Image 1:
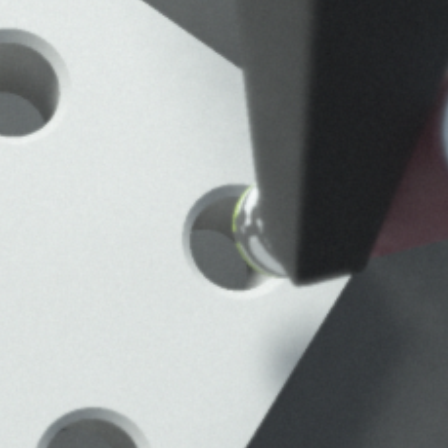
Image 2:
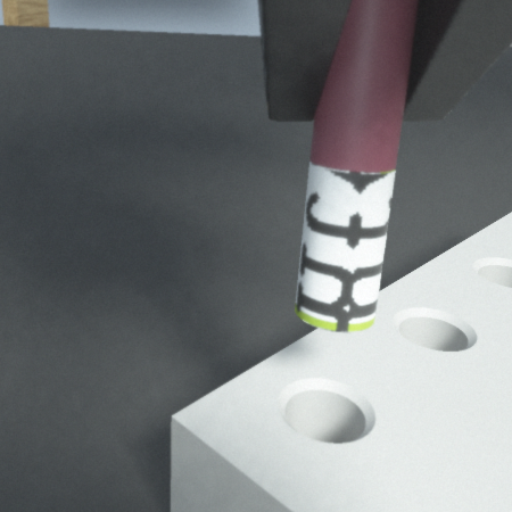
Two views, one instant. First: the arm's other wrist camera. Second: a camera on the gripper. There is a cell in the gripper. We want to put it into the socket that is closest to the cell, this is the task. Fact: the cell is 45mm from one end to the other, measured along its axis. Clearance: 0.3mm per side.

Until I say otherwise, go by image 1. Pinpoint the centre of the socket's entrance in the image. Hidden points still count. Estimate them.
(239, 241)

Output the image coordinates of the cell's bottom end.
(282, 227)

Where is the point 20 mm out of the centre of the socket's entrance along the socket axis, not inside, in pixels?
(298, 188)

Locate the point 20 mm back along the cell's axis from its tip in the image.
(360, 195)

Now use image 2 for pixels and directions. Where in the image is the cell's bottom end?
(333, 316)

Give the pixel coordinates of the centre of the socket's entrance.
(325, 408)

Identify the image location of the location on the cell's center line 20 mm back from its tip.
(351, 171)

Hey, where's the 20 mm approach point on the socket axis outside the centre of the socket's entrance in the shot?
(341, 283)

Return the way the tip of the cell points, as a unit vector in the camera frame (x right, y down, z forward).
[-0.04, 0.97, 0.26]

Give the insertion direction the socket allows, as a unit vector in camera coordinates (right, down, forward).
[-0.01, 0.93, 0.38]

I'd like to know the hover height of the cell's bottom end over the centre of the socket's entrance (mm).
13.6 mm

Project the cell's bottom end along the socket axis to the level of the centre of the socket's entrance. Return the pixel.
(323, 398)

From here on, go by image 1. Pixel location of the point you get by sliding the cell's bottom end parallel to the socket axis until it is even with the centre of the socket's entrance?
(243, 259)

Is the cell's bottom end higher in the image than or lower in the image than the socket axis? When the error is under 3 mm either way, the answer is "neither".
neither

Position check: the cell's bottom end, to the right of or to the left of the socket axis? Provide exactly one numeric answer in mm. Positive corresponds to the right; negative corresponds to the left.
0.4

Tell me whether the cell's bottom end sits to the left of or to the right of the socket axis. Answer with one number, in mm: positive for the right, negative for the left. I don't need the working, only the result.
0.4

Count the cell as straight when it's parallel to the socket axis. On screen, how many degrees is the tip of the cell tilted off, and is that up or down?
8°, up
